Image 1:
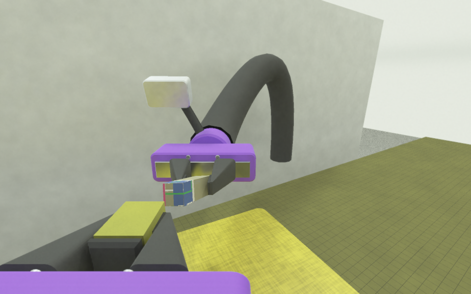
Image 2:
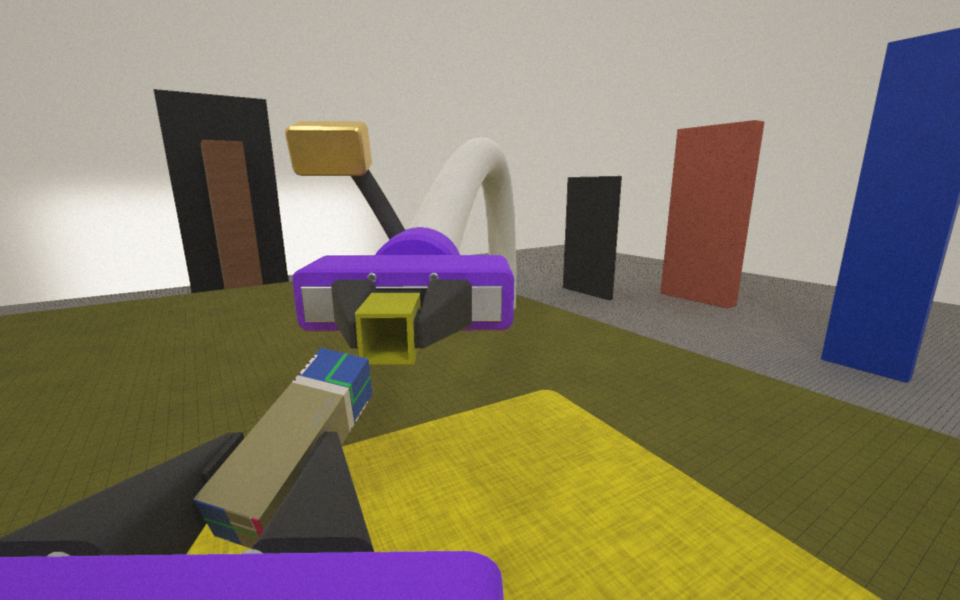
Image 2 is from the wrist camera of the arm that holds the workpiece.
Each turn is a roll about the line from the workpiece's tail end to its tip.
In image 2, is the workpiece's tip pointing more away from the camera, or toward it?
away
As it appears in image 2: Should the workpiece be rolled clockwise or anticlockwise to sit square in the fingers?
anticlockwise
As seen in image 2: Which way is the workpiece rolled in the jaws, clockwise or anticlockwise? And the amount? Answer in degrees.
clockwise, 4°
